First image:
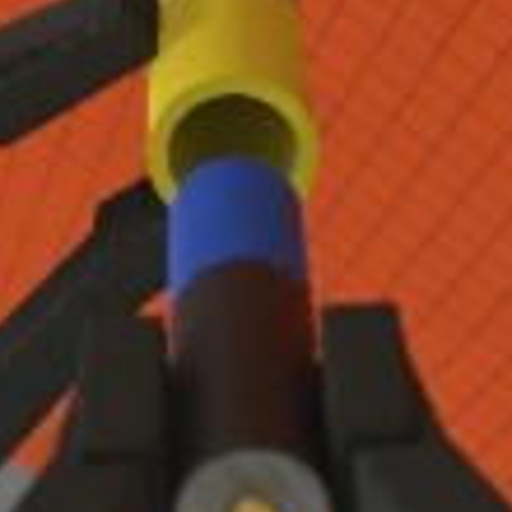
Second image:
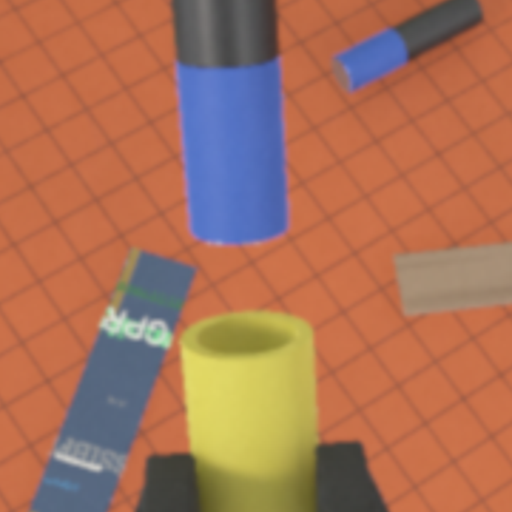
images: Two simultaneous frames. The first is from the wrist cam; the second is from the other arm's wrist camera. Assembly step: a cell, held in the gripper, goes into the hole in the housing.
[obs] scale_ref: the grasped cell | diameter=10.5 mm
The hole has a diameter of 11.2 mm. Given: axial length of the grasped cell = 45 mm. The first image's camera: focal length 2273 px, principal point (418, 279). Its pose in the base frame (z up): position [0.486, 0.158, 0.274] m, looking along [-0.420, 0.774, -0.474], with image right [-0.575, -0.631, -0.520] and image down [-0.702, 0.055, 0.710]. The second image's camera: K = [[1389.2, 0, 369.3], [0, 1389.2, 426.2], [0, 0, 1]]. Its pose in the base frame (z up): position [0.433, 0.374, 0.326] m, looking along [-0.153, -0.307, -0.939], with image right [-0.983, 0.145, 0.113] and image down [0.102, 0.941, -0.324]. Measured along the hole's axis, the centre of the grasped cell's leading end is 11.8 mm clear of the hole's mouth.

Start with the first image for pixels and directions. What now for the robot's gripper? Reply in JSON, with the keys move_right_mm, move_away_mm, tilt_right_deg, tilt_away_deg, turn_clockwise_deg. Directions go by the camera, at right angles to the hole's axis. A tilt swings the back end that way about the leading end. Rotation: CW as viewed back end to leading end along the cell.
{"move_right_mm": 0.0, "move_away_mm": 0.0, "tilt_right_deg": 0, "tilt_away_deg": 0, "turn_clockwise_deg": 0}
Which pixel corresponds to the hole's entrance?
(233, 155)
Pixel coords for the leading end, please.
(236, 215)
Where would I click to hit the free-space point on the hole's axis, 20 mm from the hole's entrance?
(239, 260)
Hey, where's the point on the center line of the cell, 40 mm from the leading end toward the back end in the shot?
(251, 482)
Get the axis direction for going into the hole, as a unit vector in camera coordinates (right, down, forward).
[-0.09, -0.45, 0.89]
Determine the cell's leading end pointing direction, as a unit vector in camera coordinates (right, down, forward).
[-0.09, -0.45, 0.89]
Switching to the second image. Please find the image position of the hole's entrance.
(247, 334)
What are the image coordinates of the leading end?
(239, 231)
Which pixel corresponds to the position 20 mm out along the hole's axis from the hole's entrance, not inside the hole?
(234, 155)
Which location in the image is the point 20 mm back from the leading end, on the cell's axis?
(226, 38)
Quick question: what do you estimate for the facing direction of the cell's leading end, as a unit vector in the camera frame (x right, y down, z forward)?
[0.03, 0.90, 0.43]
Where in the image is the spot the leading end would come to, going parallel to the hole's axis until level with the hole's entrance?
(247, 334)
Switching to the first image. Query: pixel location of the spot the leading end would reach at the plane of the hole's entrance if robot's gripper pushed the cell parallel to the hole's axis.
(233, 155)
